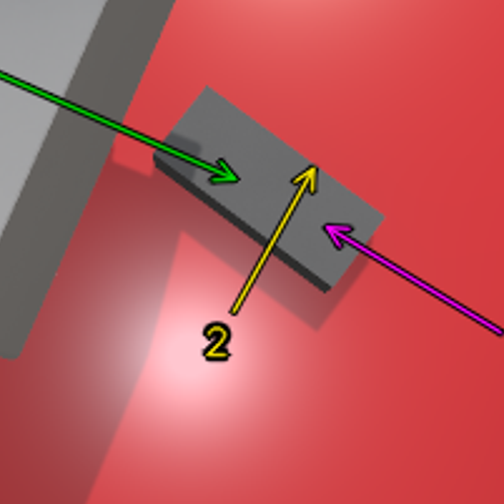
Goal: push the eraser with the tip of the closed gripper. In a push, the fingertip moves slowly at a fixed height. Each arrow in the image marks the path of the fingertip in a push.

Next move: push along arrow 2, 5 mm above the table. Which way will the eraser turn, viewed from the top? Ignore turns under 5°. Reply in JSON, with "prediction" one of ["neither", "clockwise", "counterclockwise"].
{"prediction": "counterclockwise"}
